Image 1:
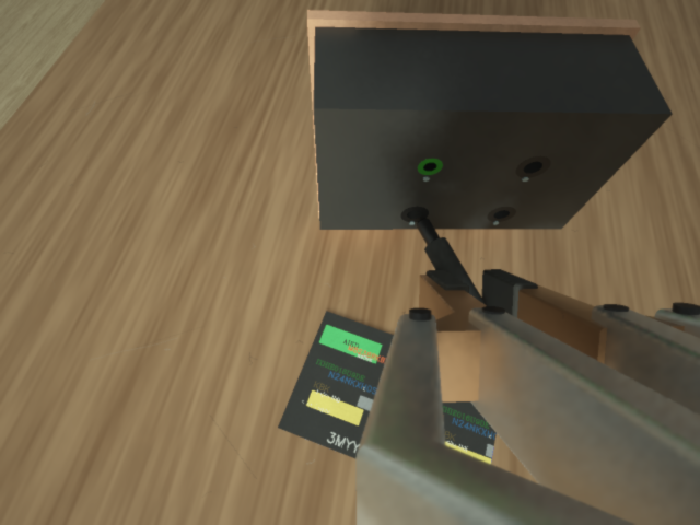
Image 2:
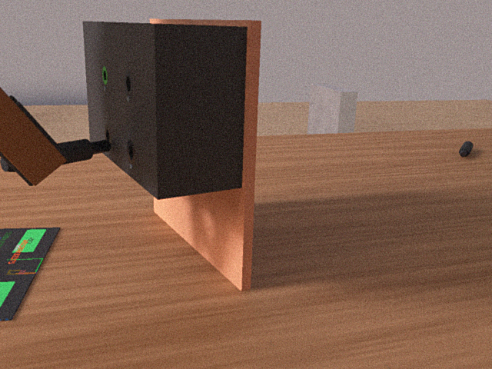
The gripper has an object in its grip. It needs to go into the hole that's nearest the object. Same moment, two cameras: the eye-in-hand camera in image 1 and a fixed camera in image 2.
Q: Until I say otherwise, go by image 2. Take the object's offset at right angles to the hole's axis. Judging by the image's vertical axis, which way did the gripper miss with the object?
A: Down
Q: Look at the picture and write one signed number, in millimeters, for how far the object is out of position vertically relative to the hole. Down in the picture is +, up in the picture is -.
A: +4.1 mm
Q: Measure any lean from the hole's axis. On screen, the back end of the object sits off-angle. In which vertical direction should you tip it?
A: Up
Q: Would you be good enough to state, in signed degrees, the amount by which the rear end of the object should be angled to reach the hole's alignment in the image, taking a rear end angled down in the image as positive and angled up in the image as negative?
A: -4°
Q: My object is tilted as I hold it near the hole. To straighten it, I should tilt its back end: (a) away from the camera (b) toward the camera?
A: a
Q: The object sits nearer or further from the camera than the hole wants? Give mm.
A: Nearer, 2.4 mm.
